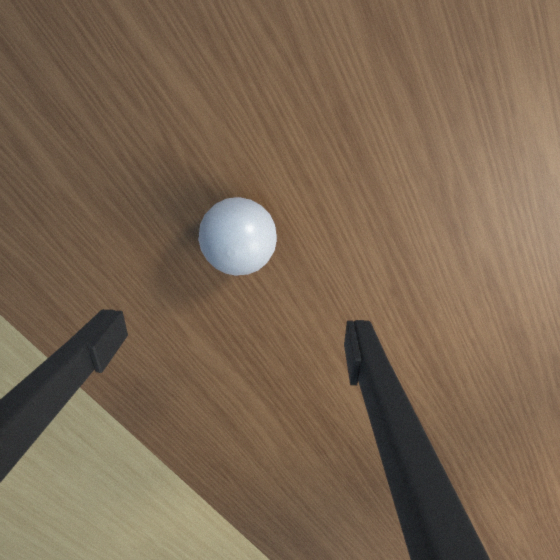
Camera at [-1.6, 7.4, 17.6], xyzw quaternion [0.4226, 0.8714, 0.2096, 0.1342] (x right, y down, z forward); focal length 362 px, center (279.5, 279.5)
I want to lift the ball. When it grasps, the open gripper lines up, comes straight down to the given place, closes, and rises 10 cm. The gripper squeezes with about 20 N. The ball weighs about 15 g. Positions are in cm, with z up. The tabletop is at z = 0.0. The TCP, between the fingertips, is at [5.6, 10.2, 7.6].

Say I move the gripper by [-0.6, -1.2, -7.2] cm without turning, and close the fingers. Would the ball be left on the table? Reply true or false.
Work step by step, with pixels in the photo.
Open fingertips: [170, 220] and [320, 225]
Their height above the table: 0.4 cm
Way in: clear.
The fingers overlap it by 3.2 cm from their tips.
Width at the pads: 3.6 cm
Once gripped, the pads press on it head-on.
Weight: about 15 g
Center of mass: [238, 236], 0.2 cm horizontally from the middle of where it's gripped
The pads can hold that.
Answer: false
